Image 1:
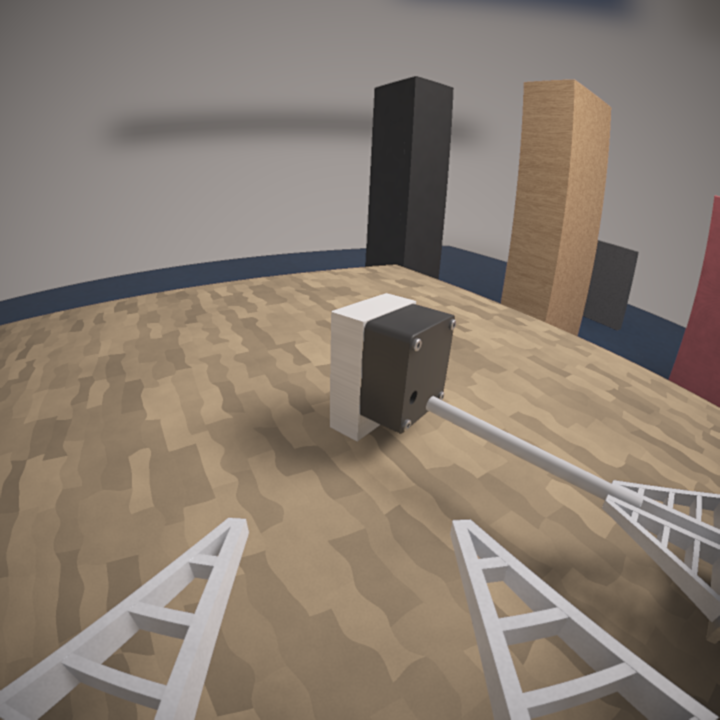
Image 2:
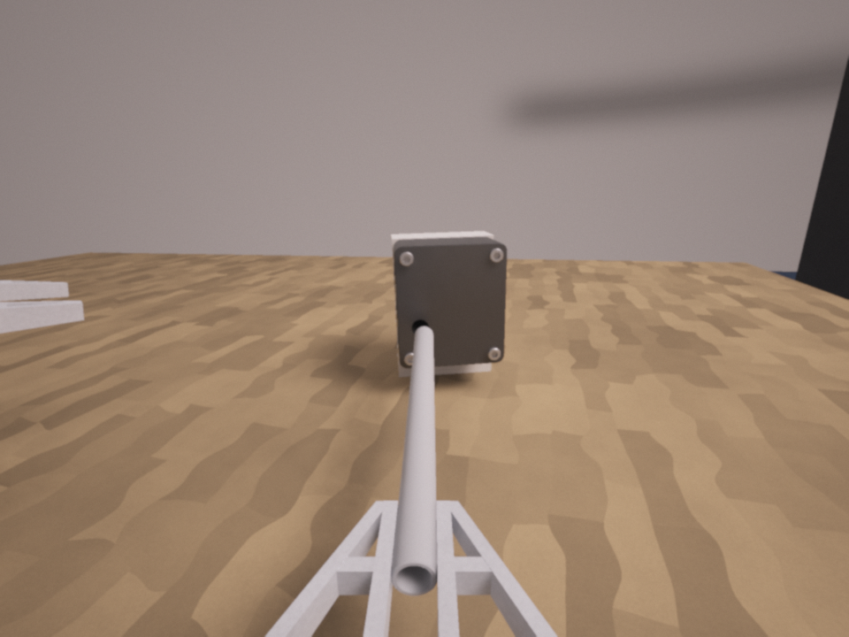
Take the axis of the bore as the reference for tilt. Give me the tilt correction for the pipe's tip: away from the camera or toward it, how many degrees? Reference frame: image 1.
Toward the camera, 4°
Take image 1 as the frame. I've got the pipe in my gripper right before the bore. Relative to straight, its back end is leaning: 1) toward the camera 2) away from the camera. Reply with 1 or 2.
1
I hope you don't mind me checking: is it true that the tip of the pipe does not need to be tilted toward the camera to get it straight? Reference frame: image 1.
No
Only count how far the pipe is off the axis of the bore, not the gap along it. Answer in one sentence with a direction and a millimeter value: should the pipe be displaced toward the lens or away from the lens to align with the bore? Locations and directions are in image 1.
It should be displaced 0.8 mm toward the lens.
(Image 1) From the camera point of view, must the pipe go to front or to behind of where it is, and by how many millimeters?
To front, 0.8 mm
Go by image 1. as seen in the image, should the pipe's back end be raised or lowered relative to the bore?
it should be raised.
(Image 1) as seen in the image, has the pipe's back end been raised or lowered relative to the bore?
it's been lowered.
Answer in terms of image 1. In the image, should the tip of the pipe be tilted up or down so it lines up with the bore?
down
